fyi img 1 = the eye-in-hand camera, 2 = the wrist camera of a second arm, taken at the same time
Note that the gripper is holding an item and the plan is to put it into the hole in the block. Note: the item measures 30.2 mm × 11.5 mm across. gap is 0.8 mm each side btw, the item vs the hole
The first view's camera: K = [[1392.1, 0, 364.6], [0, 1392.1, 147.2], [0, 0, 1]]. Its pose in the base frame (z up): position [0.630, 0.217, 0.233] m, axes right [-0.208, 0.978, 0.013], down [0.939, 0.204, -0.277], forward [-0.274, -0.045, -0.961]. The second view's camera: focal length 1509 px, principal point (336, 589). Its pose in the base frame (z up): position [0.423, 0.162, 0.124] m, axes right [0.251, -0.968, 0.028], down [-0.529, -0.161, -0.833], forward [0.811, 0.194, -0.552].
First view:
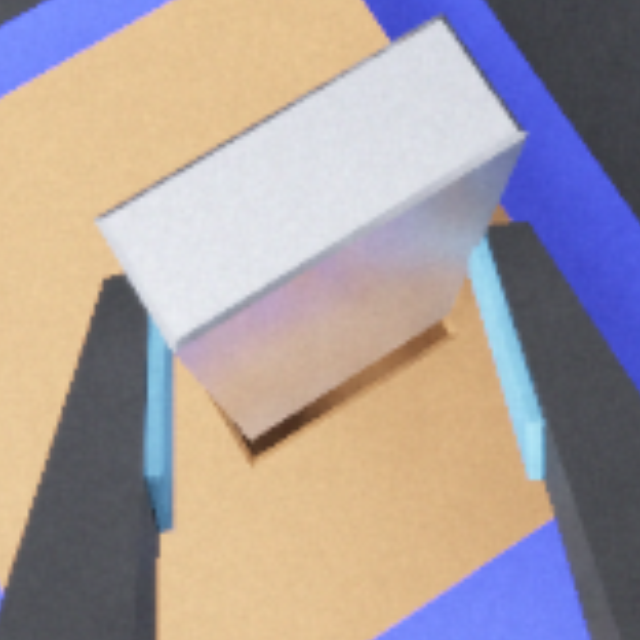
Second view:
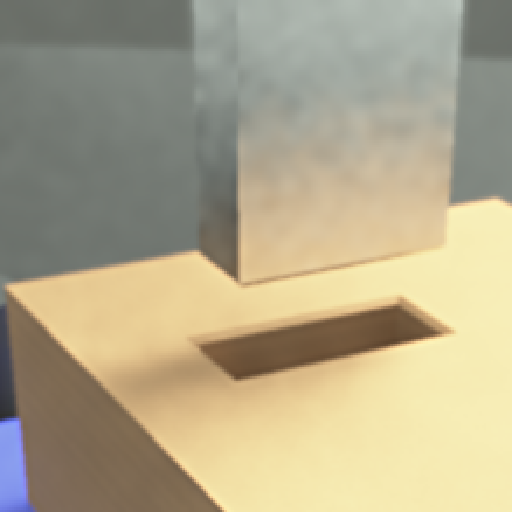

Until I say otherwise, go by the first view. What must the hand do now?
It's lined up and straight, so slide it straight in.
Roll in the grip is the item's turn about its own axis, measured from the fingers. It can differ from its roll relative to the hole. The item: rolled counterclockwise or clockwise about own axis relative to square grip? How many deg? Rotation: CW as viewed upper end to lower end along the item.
Counterclockwise, 24 degrees
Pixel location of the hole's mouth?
(327, 354)
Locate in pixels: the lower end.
(327, 339)
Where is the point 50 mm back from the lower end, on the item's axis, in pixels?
(321, 264)
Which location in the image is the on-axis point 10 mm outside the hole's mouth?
(326, 344)
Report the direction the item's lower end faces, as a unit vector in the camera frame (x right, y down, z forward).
[-0.01, 0.28, 0.96]
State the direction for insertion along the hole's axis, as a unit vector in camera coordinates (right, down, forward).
[-0.01, 0.28, 0.96]
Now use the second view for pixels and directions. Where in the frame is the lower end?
(323, 254)
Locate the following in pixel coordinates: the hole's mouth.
(322, 335)
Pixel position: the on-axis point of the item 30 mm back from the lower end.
(329, 13)
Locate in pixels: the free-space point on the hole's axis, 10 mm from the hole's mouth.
(324, 264)
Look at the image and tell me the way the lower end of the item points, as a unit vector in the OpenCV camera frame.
[-0.03, 0.83, 0.55]
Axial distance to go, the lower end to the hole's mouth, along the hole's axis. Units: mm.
12 mm
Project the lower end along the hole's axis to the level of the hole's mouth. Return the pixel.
(321, 336)
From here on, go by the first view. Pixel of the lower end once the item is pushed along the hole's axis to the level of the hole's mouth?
(328, 351)
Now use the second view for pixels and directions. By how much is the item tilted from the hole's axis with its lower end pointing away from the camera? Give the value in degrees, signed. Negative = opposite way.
0
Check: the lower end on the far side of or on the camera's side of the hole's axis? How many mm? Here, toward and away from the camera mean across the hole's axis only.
0 mm
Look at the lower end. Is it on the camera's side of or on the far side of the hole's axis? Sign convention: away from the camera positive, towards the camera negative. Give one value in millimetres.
0
